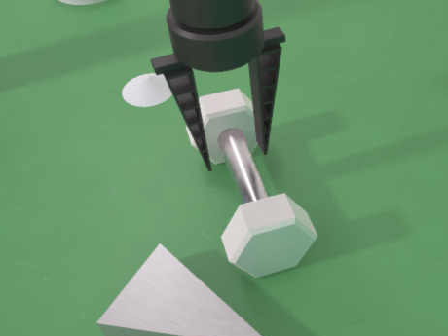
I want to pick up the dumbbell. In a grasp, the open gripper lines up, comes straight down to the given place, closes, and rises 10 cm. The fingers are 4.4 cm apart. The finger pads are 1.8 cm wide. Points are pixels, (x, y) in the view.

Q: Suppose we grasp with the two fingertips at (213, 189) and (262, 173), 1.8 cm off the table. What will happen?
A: It's held firmly, and lifts cleanly.
